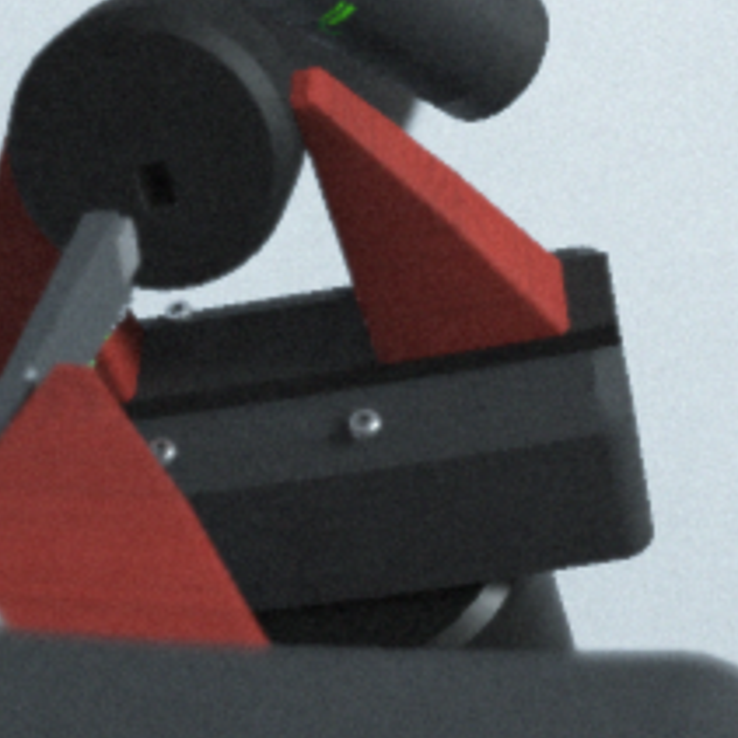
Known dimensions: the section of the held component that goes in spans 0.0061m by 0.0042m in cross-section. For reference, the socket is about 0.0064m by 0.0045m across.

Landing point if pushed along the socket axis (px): [164, 174]
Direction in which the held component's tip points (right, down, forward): [-0.03, -0.29, 0.96]
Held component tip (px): [119, 241]

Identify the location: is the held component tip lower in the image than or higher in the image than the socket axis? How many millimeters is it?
Higher, 1.7 mm
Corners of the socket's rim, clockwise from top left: [133, 167], [164, 161], [177, 205], [146, 210]
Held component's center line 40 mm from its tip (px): [26, 397]
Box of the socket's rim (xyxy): [133, 161, 177, 210]
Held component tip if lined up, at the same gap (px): [109, 253]
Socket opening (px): [155, 186]
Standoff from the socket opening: 23.7 mm

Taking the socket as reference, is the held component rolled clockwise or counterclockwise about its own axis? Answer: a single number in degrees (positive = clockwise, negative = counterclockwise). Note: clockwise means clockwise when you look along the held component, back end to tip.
6.6

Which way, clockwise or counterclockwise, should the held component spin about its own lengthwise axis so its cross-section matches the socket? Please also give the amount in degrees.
Counterclockwise, 6.6°
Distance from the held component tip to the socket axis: 2.2 mm
